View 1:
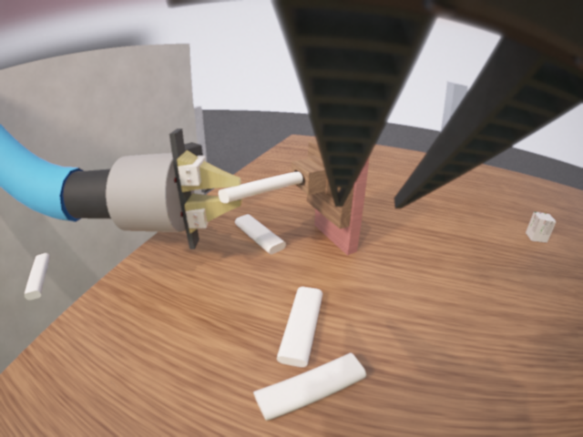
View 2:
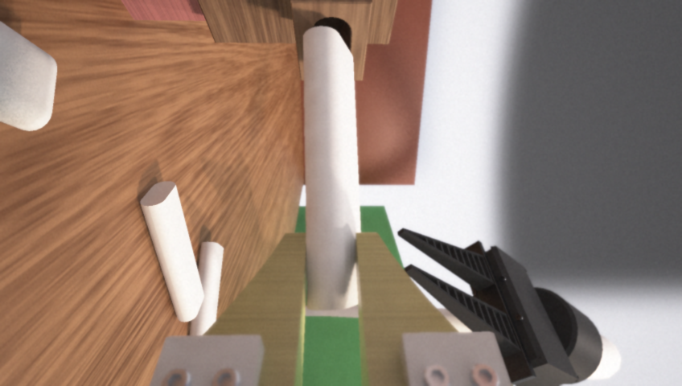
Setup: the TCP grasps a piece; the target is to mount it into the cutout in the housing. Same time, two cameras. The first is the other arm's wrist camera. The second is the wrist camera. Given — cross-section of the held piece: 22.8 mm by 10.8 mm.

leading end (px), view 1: (295, 178)
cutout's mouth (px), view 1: (299, 177)
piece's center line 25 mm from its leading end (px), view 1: (273, 183)
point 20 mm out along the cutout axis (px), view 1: (280, 181)
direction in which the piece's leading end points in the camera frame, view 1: [0.82, -0.27, 0.51]
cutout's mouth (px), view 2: (331, 47)
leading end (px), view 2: (329, 48)
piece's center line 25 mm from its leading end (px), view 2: (331, 125)
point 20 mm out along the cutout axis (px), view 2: (331, 101)
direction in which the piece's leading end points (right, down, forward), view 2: [-0.03, -0.98, 0.19]
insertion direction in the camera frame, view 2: [-0.01, -0.94, 0.33]
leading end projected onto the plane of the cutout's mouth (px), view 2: (329, 41)
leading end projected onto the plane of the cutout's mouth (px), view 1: (298, 177)

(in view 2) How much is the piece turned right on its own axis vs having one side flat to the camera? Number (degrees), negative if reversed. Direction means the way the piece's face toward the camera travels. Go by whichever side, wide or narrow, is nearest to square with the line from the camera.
-21

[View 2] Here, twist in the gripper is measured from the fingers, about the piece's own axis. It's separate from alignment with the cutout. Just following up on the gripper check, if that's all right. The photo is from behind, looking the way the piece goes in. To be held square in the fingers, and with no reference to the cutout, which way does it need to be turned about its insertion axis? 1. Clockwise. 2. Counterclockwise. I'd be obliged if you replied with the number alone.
1

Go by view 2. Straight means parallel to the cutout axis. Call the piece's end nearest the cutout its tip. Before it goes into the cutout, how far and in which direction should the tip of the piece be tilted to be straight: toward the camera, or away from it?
8° away from the camera

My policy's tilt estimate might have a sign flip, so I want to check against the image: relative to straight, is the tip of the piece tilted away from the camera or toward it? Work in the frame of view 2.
The tip is tilted toward the camera.

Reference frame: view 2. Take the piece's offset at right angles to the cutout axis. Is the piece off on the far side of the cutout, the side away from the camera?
No

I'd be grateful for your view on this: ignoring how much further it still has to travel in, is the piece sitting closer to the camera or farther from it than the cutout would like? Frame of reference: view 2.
closer

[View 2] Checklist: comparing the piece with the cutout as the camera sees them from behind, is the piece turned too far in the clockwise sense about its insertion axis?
No

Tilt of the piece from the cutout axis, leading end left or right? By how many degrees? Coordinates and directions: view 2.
1° left
